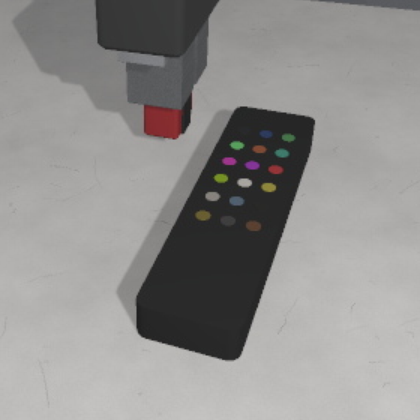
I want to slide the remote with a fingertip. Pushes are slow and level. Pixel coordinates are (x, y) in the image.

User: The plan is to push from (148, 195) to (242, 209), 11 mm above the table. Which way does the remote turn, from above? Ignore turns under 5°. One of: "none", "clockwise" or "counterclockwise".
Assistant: none
